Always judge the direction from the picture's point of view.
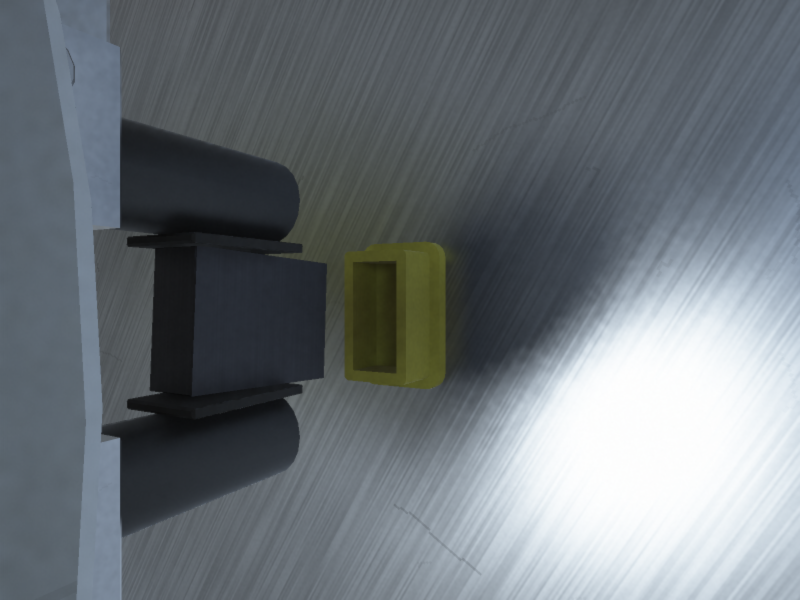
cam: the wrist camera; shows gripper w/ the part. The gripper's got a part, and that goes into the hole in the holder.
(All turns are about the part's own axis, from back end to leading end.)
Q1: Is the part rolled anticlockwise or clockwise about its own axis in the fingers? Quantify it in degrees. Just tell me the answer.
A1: 0°
